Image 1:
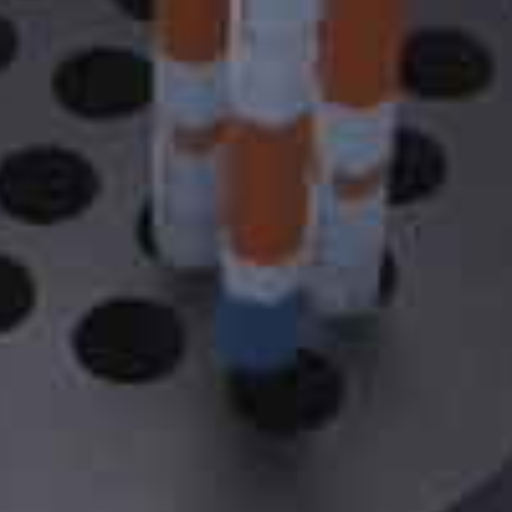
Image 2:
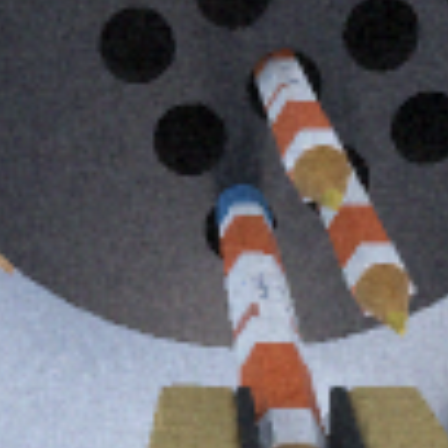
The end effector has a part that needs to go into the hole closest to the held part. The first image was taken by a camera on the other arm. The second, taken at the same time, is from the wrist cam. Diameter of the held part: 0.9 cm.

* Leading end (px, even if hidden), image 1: (258, 346)
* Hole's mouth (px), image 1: (285, 388)
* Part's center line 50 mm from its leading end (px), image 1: (274, 11)
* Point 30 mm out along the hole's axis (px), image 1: (296, 202)
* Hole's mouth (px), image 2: (240, 229)
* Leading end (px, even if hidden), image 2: (241, 208)
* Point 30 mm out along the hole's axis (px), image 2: (250, 283)
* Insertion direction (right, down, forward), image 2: [-0.01, -0.40, 0.92]
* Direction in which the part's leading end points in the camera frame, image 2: [-0.01, -0.40, 0.92]
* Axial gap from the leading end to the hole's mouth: 2.9 mm
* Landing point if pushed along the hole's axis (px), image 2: (241, 203)
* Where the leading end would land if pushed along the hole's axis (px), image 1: (257, 362)

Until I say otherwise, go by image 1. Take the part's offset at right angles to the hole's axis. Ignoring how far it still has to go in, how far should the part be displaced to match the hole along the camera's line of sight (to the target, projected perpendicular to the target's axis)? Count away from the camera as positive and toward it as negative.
-3.5 mm

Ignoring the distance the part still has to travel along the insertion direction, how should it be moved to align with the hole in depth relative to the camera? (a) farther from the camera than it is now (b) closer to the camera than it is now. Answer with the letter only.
b

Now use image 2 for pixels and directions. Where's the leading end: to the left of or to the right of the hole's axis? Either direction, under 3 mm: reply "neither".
neither
